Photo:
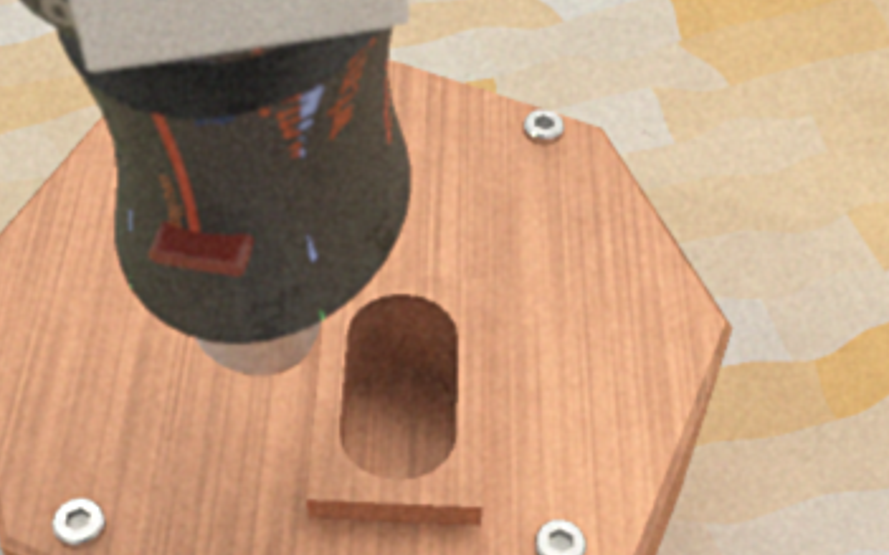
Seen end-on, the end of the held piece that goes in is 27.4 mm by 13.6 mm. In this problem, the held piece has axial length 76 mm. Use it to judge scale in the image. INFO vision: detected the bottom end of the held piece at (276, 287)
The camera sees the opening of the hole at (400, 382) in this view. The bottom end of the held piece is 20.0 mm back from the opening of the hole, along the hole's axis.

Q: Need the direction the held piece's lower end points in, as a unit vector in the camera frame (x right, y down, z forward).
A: [0.01, 0.61, 0.79]
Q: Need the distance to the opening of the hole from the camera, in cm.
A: 17.5 cm
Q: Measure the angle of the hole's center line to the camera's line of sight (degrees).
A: 36°
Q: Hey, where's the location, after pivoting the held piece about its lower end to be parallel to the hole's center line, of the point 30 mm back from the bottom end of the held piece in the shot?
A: (262, 85)
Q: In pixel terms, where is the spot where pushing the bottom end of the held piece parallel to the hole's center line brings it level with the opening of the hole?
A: (284, 392)
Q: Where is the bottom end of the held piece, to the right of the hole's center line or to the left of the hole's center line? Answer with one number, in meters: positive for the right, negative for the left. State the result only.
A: -0.0141
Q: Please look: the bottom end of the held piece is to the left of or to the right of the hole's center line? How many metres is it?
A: left, 0.0141 m
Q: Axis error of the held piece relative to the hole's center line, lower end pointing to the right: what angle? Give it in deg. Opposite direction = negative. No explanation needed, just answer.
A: 2
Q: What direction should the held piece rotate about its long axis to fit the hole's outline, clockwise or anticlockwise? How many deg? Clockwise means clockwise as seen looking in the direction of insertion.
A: anticlockwise, 10°
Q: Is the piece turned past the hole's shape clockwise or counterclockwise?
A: clockwise
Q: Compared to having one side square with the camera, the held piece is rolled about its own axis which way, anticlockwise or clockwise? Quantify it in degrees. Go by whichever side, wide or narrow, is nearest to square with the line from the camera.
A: clockwise, 21°
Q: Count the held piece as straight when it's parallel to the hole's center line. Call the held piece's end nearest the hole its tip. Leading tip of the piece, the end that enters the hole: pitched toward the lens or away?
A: Away
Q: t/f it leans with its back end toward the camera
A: true
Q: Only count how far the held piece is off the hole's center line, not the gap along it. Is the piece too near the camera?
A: Yes
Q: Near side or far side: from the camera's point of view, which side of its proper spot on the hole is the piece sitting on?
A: Near side
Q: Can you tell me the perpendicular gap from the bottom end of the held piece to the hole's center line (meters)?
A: 0.0142 m
